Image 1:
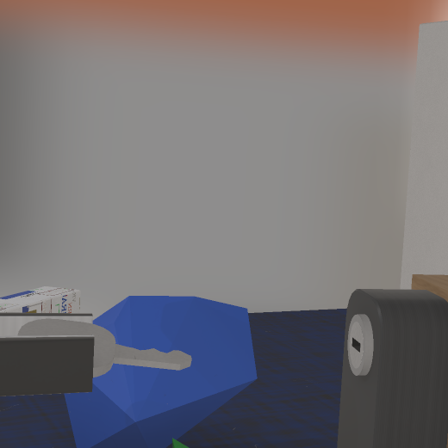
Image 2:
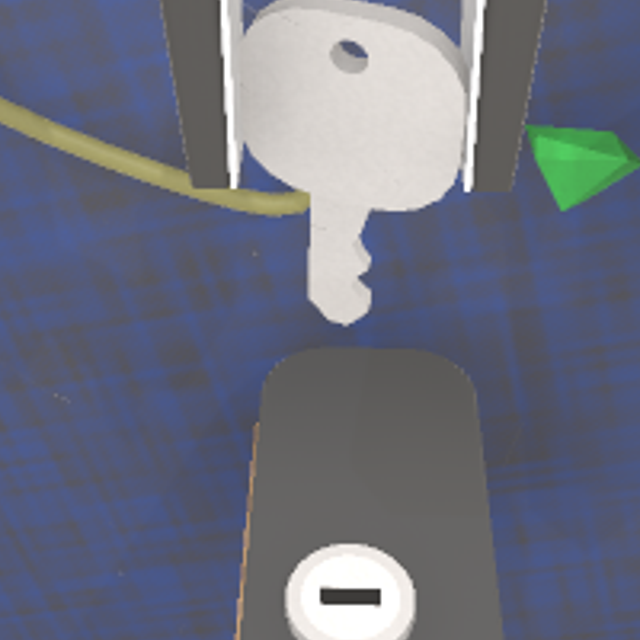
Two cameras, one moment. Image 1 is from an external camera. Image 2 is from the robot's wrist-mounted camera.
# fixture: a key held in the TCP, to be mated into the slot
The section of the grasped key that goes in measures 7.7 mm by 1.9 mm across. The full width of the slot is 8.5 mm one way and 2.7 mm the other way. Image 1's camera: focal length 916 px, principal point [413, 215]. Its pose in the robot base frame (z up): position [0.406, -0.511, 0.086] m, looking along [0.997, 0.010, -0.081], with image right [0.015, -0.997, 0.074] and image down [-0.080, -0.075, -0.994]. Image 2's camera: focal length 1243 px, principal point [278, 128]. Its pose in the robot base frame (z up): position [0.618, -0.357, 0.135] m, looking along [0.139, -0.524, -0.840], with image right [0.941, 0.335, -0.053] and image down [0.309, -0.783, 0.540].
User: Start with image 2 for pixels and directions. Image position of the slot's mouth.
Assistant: [350, 596]

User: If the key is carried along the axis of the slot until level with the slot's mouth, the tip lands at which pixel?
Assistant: [339, 573]

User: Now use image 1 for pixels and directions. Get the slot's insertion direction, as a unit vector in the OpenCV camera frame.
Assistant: [0.94, 0.04, 0.35]

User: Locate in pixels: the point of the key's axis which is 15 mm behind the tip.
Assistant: [134, 355]

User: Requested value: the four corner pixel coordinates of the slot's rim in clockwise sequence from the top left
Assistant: [352, 337], [360, 343], [360, 352], [351, 346]

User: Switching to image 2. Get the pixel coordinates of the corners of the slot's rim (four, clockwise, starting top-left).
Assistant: [320, 587], [380, 589], [381, 606], [319, 604]

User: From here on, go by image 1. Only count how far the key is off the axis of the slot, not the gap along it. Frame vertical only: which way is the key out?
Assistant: Toward the bottom

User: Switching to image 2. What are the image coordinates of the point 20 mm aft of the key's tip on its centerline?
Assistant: [346, 194]

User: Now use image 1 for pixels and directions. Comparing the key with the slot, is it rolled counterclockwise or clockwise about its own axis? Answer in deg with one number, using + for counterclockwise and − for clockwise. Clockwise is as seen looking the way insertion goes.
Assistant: -17

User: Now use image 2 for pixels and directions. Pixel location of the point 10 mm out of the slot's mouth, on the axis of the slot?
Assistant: [350, 549]

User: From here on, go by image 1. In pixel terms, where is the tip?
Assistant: [190, 361]

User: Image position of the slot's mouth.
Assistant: [356, 344]

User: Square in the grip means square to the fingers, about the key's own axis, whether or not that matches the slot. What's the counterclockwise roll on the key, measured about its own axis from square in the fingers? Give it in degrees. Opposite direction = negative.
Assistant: -17

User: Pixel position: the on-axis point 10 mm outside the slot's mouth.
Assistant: [323, 345]

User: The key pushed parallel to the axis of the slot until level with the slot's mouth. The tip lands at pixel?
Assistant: [356, 358]

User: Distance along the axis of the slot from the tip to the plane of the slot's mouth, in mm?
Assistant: 47.5 mm

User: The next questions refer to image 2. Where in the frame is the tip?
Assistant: [340, 317]

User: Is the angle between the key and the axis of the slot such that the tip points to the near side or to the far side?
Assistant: Far side

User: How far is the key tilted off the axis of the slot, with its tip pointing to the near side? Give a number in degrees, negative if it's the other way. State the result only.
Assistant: -7

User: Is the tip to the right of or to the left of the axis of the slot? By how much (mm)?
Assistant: 1.5 mm left
